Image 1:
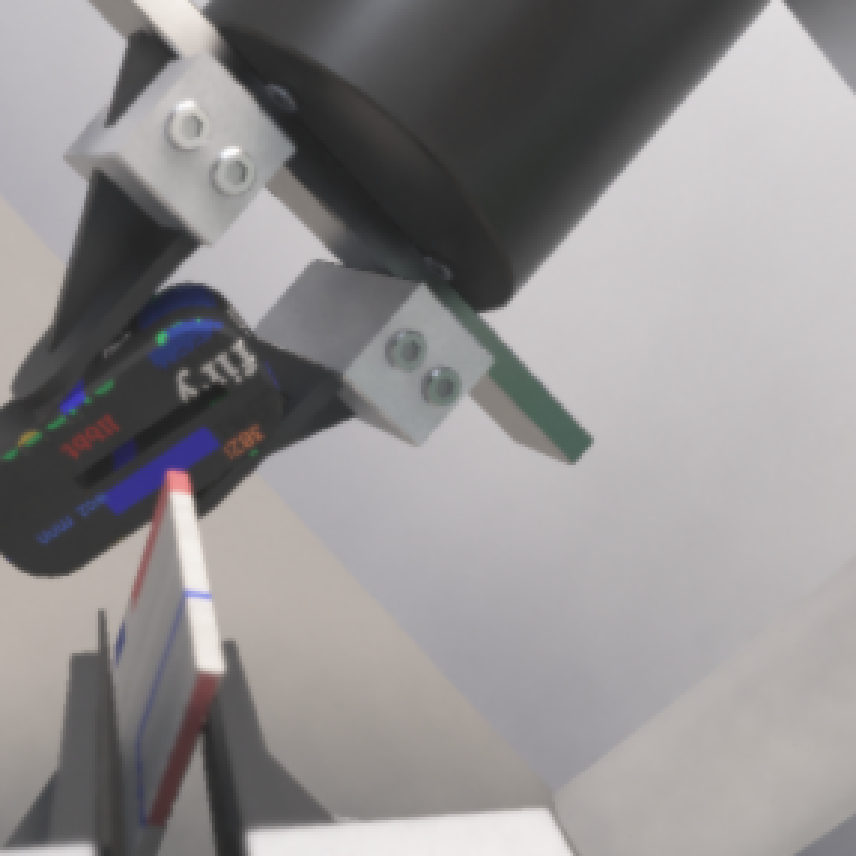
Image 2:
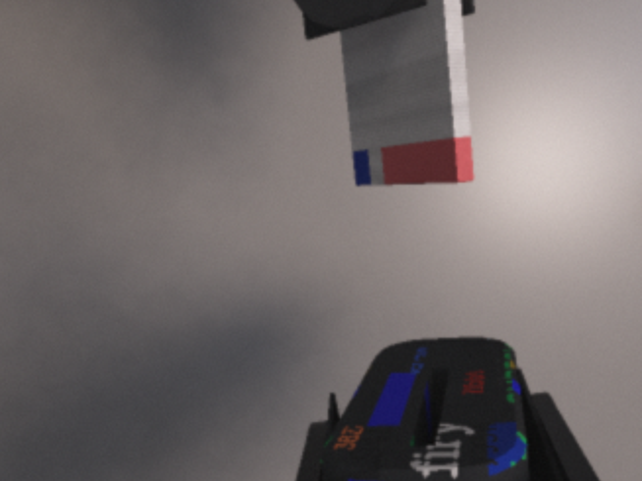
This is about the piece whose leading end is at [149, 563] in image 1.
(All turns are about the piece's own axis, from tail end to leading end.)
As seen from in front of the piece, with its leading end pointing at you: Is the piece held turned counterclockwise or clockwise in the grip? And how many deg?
Counterclockwise, 19°
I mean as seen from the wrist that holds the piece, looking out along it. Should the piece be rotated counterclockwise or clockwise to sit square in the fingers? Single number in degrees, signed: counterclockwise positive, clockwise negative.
+19
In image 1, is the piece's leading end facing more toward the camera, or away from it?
Away
